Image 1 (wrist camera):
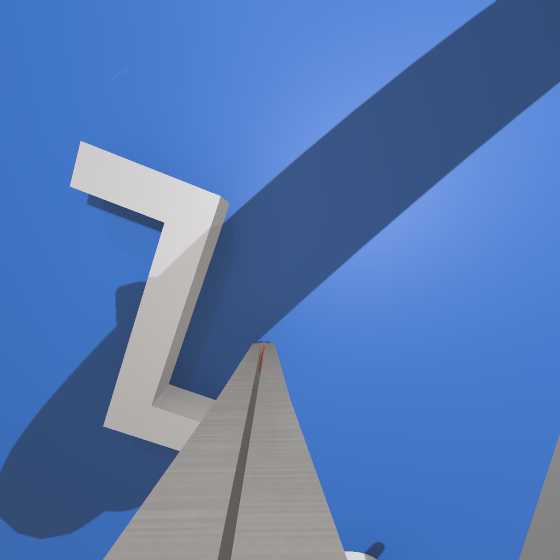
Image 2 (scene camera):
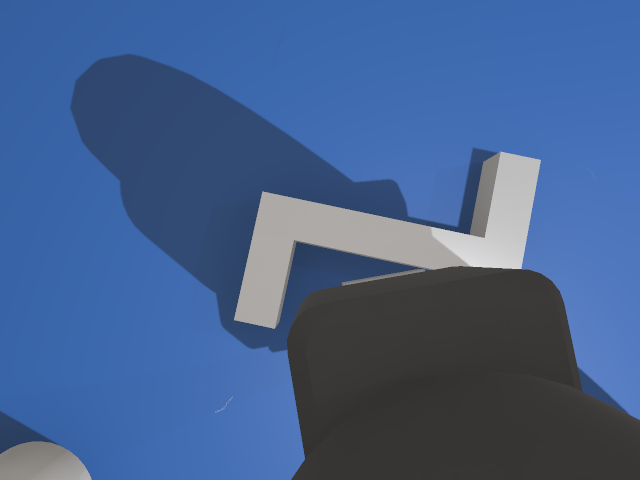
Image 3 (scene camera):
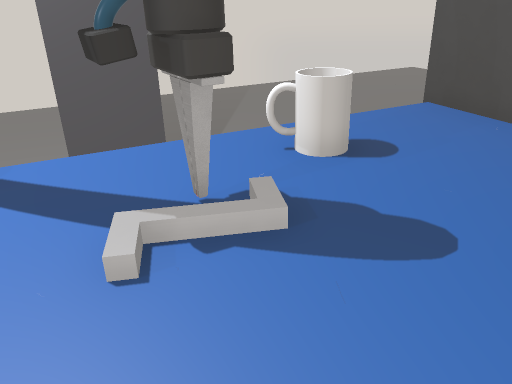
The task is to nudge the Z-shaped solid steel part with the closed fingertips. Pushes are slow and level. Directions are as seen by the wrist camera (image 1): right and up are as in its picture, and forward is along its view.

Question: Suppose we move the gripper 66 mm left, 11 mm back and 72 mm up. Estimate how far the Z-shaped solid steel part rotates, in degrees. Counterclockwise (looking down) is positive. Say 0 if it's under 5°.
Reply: 25

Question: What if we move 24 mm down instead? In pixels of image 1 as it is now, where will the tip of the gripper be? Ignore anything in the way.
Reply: [264, 388]

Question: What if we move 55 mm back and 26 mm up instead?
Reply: [253, 324]

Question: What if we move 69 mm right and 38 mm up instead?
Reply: [375, 286]

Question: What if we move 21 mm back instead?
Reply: [261, 361]
